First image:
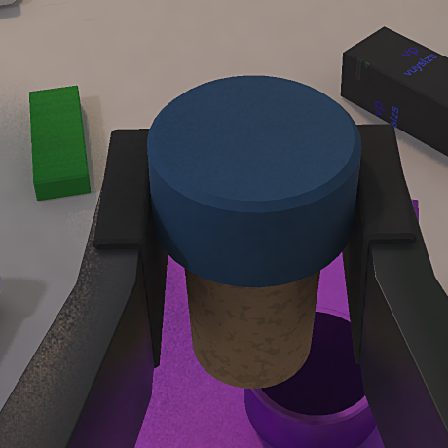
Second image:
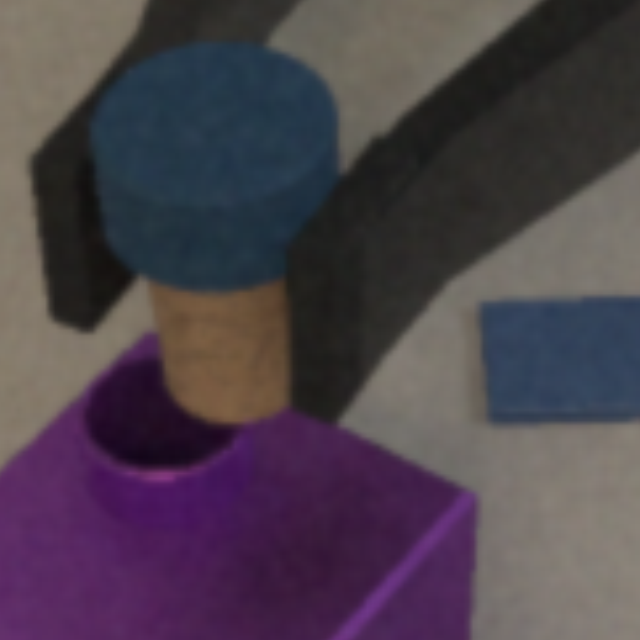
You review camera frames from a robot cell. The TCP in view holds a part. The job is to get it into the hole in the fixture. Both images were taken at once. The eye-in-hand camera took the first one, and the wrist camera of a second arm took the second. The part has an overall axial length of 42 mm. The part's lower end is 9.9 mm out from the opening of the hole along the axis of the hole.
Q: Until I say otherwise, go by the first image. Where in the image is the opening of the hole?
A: (314, 360)
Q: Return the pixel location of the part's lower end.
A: (251, 338)
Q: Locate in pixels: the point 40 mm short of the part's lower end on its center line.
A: (254, 141)
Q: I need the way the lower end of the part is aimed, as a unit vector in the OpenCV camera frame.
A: [-0.01, 0.82, 0.57]
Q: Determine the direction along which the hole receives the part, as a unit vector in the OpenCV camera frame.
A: [0.01, 0.80, 0.60]
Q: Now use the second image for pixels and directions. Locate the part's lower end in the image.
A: (238, 368)
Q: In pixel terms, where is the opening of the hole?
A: (162, 411)
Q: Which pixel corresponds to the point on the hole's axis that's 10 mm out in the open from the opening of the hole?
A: (157, 357)
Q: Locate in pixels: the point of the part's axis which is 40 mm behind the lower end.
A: (213, 126)
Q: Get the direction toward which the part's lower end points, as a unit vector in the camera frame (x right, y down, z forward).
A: [0.09, 0.61, 0.79]
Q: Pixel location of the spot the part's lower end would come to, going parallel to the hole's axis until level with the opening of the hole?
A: (241, 421)
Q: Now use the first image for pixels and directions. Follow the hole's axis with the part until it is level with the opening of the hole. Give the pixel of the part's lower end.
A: (252, 377)
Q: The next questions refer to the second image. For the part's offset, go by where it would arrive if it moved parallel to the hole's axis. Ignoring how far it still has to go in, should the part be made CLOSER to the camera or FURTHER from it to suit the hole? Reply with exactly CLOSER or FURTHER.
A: FURTHER
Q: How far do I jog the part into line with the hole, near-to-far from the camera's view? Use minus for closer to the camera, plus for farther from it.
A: +3.1 mm
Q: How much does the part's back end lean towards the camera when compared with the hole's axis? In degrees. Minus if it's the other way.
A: 1
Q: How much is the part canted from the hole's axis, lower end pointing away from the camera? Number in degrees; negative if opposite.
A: 1
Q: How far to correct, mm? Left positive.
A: 10.3 mm
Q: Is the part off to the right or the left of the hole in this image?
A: The right
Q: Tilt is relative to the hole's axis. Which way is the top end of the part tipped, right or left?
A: It's tipped left.
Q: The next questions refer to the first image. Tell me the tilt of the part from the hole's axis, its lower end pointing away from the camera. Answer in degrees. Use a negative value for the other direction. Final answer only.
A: -2
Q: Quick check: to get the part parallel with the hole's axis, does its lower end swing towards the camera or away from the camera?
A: Away
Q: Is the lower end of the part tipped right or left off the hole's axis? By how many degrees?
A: Left, 1 deg
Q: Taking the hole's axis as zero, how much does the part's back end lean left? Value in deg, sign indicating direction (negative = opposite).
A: -1
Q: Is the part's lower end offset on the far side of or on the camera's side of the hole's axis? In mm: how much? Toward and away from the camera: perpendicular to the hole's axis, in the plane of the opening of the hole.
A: Camera's side, 3.5 mm
